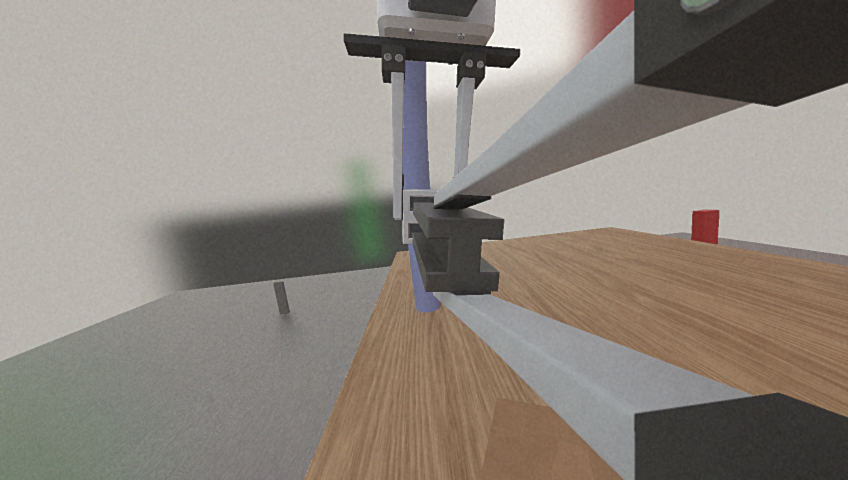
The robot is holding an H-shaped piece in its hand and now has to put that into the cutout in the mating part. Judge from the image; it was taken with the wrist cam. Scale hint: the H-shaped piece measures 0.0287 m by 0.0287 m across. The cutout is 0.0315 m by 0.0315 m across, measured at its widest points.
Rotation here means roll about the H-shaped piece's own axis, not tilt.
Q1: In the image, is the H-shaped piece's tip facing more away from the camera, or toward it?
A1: away
